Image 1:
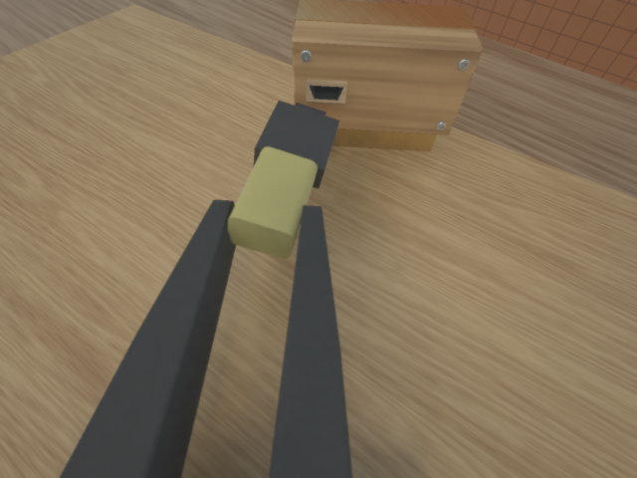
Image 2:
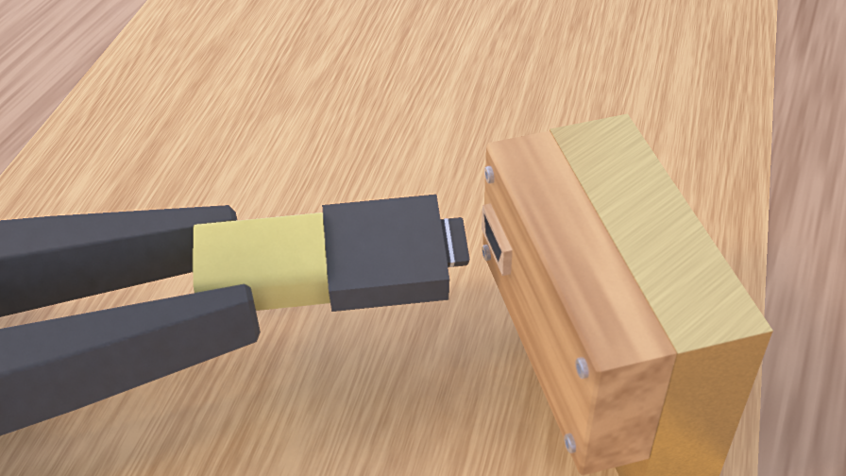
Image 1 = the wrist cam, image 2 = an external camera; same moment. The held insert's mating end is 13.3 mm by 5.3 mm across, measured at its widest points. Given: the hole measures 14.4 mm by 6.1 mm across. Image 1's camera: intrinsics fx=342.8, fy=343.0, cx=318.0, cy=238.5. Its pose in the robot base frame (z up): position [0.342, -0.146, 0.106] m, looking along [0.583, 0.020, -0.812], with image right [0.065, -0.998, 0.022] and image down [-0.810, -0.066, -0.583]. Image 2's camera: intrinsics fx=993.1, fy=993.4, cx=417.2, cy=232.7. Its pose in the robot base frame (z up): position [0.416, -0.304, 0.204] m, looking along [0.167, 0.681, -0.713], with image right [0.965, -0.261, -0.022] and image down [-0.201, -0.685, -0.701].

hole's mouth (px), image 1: [326, 93]
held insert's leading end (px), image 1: [310, 112]
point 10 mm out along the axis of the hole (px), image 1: [324, 107]
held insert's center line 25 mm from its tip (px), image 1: [295, 150]
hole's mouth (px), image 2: [492, 240]
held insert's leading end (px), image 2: [466, 244]
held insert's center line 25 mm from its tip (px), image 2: [369, 253]
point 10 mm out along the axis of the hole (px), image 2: [453, 248]
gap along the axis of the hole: 4.8 mm
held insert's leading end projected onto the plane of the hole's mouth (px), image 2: [484, 240]
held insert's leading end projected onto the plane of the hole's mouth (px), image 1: [311, 105]
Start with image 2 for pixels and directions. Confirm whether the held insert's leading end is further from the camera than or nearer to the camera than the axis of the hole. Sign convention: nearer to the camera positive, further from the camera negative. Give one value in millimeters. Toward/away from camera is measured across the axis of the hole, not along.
-8.7
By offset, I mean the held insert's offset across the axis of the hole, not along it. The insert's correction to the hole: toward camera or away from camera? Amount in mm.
Toward camera, 8.7 mm.
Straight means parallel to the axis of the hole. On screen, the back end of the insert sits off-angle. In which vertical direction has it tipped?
Up
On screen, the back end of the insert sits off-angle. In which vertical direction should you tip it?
Down
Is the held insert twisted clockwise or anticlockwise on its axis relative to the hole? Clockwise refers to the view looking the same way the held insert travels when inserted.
clockwise
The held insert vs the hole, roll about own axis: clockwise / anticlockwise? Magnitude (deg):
11 deg clockwise
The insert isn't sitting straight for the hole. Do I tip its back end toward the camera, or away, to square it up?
Toward
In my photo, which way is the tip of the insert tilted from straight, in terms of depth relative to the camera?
Toward the camera
